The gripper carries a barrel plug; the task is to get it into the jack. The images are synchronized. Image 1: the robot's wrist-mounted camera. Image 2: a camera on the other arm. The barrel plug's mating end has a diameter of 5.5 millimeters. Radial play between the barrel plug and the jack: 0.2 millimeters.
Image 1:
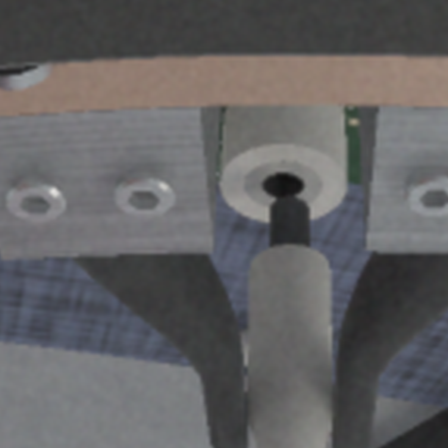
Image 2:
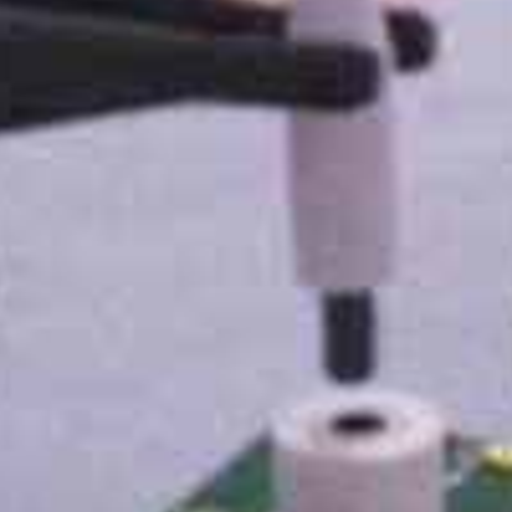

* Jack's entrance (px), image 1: (283, 185)
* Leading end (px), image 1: (289, 205)
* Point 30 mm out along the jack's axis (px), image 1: (280, 372)
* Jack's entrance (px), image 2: (358, 424)
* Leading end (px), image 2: (351, 379)
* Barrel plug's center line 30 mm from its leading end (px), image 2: (337, 81)
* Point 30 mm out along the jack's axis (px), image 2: (353, 132)
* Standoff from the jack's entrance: 4.4 mm
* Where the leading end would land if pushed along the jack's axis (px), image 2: (351, 419)
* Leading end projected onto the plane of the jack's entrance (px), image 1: (289, 180)

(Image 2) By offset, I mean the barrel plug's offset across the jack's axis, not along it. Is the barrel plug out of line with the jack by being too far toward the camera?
No

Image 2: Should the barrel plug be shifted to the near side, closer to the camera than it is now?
Yes

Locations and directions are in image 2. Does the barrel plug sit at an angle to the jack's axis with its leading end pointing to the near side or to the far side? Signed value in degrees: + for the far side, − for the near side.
-1.3

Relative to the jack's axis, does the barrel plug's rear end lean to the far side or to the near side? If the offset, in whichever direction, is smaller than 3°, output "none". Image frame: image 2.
none
